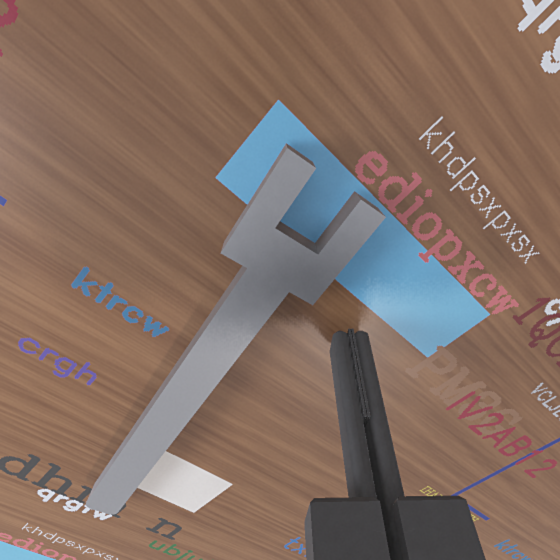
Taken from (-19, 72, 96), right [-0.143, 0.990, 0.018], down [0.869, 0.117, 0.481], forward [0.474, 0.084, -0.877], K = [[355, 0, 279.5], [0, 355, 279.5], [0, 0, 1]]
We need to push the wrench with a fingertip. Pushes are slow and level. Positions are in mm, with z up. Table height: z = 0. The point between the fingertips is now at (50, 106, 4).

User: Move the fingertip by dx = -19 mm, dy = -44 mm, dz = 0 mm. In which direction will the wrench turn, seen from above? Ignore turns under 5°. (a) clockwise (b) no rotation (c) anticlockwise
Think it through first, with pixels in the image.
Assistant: The push goes from (347, 340) to (216, 273).
In the image, it goes mostly left.
The center of mass is at (199, 369).
The push's line passes above the center of mass.
Pushing left, above the center of mass, turns it counterclockwise.
Answer: c
